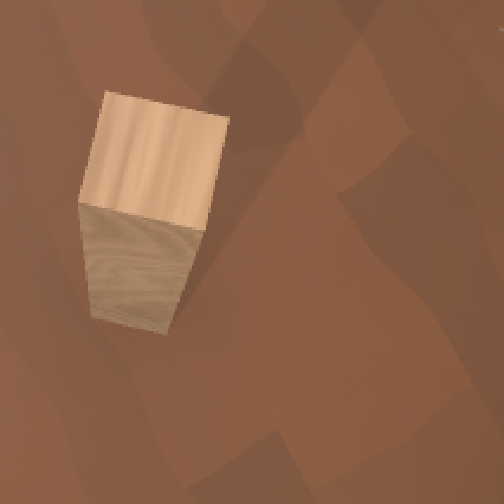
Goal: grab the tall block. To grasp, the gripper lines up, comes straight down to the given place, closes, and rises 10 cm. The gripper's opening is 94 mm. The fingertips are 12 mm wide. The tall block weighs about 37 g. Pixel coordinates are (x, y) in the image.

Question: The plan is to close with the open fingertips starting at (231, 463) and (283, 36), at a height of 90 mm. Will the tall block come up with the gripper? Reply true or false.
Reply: false
